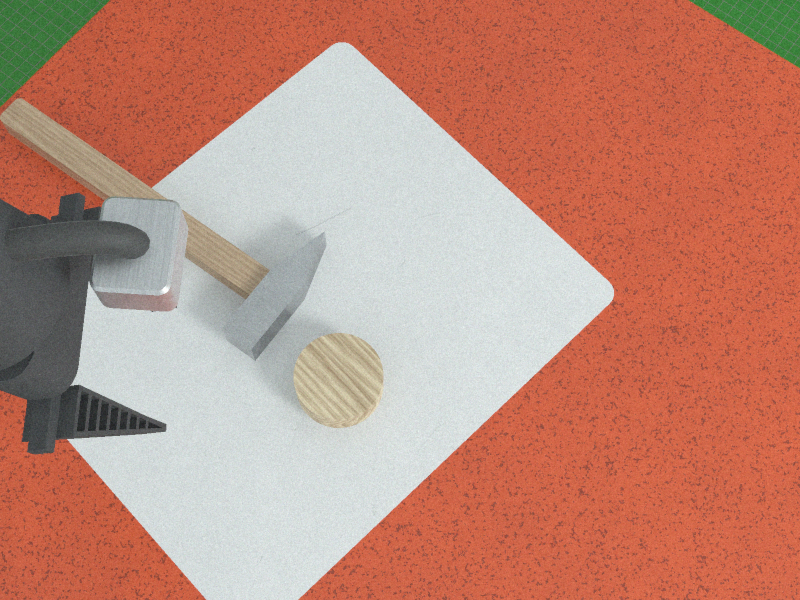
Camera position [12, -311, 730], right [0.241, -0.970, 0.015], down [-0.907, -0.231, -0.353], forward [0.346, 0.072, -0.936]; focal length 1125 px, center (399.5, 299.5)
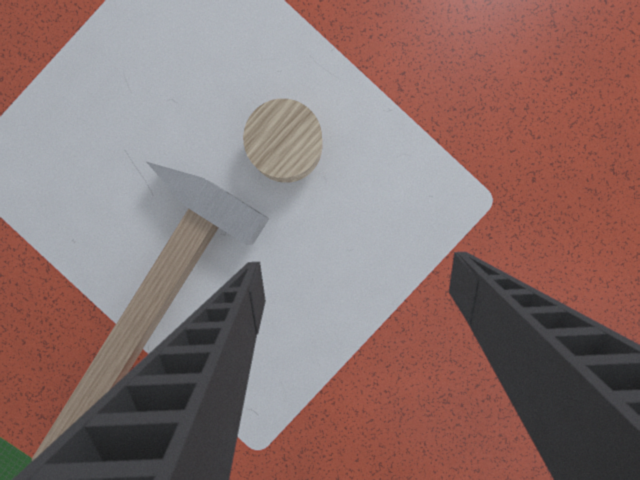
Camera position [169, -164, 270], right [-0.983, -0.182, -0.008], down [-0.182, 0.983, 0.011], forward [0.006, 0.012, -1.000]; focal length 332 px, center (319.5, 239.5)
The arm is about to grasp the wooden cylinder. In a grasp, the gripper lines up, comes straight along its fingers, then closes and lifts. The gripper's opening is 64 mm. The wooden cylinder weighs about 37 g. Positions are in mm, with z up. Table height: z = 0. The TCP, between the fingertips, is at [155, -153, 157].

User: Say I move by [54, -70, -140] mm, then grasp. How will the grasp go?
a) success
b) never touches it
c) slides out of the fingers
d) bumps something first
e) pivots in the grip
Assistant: a

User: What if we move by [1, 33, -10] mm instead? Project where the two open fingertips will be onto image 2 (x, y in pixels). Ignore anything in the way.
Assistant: [250, 364] and [421, 356]

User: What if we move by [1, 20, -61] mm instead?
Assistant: [274, 302] and [396, 296]

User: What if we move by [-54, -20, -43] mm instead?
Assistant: [400, 247] and [538, 240]

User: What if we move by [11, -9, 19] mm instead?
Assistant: [218, 252] and [443, 241]

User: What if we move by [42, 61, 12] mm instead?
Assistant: [87, 454] and [293, 446]

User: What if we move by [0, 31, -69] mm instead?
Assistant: [275, 320] and [391, 315]

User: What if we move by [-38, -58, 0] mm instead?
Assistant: [403, 134] and [592, 124]
